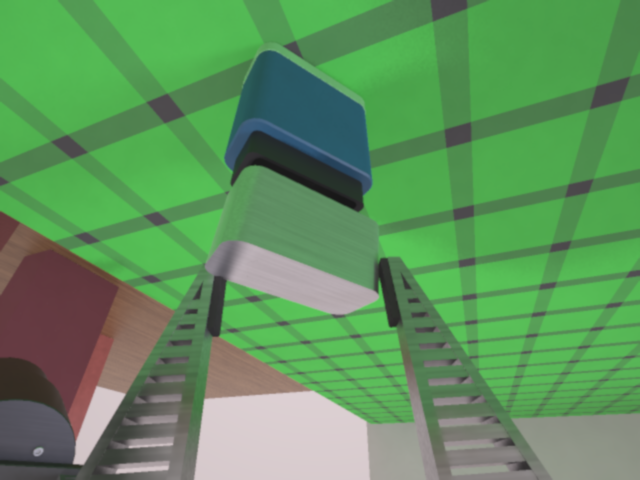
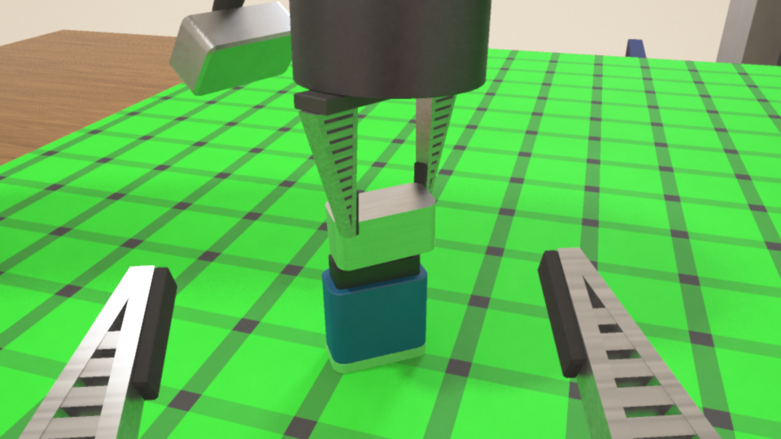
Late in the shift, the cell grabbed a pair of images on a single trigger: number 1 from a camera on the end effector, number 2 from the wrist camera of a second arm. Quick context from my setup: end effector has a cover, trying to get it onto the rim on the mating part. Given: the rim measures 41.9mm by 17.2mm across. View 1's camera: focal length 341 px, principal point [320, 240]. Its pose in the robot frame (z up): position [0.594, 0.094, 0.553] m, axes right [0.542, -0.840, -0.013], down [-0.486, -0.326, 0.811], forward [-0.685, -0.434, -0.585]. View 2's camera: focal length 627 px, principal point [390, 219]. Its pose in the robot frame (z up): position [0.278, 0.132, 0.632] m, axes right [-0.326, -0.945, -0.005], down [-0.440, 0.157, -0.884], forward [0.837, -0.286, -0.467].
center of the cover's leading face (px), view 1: [304, 213]
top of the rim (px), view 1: [299, 195]
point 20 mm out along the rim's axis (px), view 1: [296, 246]
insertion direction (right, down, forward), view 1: [0.01, -0.81, 0.58]
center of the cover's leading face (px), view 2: [382, 247]
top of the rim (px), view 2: [374, 255]
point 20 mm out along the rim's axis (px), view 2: [373, 218]
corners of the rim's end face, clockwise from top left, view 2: [327, 254], [409, 239], [422, 256], [336, 272]
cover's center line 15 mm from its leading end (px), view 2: [381, 221]
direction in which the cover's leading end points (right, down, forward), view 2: [0.02, 0.84, 0.54]
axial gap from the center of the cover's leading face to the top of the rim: 4.6 mm
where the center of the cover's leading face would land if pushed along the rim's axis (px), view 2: [382, 256]
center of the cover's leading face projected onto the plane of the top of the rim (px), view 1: [305, 203]

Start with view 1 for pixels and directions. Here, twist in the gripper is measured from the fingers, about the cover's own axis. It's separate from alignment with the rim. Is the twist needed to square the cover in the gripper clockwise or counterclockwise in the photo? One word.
counterclockwise

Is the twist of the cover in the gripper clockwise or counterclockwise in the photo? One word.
clockwise

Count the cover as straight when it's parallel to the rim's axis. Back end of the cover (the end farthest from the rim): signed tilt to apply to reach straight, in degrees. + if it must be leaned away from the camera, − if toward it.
-3°

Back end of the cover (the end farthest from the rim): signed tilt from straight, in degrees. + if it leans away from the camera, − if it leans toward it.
3°

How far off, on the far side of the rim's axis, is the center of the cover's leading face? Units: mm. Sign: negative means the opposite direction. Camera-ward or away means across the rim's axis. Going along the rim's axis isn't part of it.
3.3

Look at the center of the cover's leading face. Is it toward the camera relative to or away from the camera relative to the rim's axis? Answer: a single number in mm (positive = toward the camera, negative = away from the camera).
-3.3

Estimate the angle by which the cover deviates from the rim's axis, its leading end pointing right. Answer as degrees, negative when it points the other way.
4

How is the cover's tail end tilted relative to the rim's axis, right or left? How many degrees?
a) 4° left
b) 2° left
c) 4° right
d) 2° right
a

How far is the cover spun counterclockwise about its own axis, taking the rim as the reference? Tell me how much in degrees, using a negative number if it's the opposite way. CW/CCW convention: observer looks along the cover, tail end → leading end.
1

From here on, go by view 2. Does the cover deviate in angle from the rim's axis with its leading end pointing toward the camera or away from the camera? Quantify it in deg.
5° away
